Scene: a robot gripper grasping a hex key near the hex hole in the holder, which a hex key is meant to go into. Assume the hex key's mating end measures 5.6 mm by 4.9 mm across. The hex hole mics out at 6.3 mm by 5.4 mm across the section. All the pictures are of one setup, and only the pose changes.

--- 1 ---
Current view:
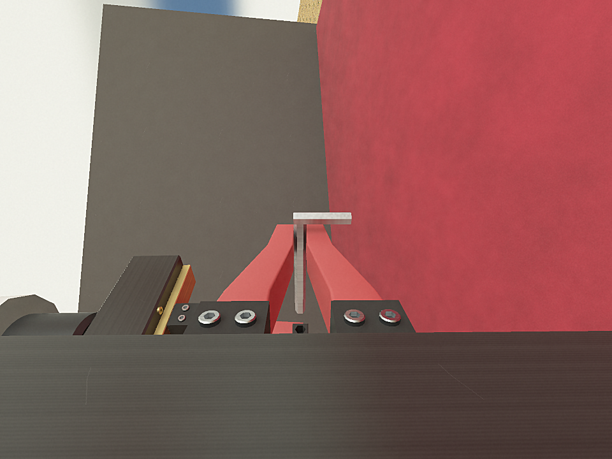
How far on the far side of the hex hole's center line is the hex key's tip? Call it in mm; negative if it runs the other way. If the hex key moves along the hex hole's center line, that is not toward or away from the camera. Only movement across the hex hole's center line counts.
0.0
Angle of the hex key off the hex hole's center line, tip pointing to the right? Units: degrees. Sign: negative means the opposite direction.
0
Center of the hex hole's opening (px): (300, 329)
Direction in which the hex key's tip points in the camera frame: [-0.01, 0.80, 0.61]

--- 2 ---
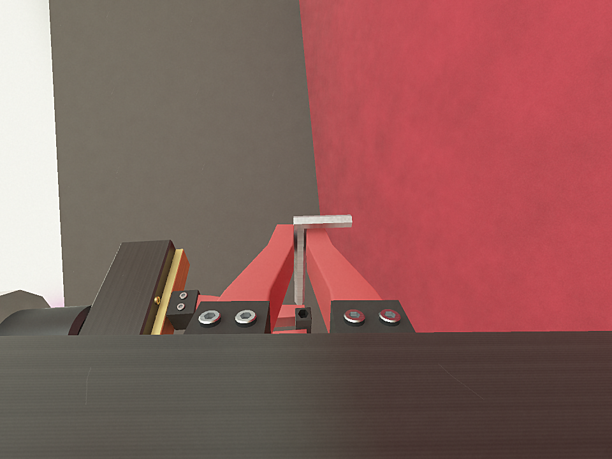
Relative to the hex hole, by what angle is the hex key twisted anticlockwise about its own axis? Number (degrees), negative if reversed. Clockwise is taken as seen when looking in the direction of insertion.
-1
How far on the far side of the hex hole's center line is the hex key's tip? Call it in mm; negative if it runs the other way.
1.8
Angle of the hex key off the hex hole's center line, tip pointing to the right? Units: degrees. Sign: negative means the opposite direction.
0
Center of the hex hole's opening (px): (303, 313)
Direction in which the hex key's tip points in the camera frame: [-0.02, 0.71, 0.70]

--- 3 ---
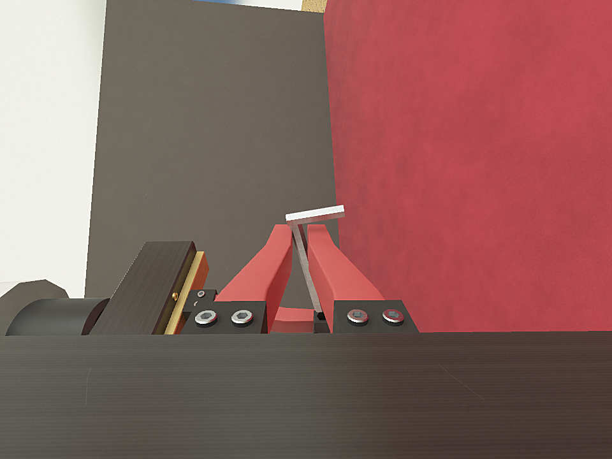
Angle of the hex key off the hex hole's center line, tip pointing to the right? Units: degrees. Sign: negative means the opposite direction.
12
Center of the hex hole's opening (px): (322, 316)
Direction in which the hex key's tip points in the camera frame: [0.21, 0.78, 0.60]
